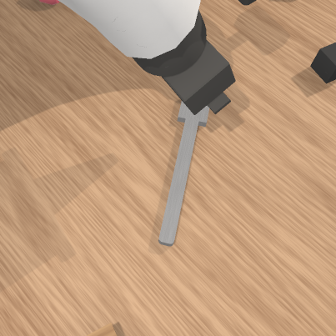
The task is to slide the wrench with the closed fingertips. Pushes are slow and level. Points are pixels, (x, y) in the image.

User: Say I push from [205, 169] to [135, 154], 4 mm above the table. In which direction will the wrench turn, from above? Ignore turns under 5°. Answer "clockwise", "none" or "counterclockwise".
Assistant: clockwise
